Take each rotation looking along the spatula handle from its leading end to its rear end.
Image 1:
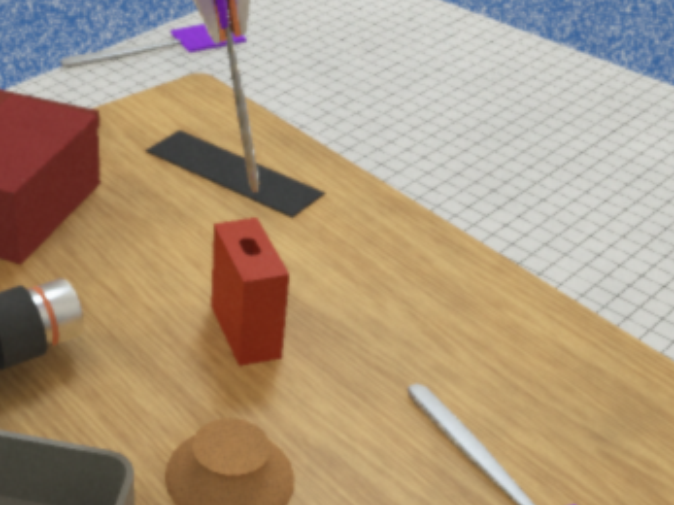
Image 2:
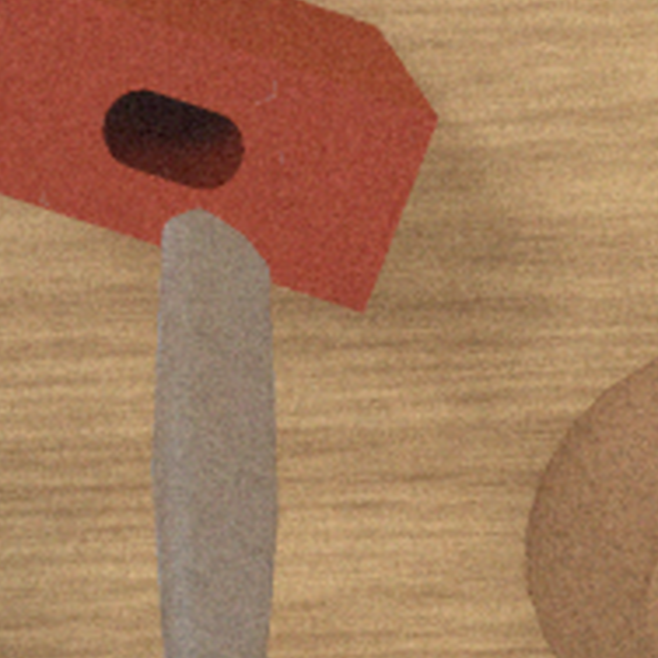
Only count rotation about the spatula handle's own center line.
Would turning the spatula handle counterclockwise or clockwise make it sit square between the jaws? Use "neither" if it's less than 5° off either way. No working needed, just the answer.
clockwise
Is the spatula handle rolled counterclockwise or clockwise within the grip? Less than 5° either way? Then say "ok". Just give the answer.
counterclockwise
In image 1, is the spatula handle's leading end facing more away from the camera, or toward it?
away
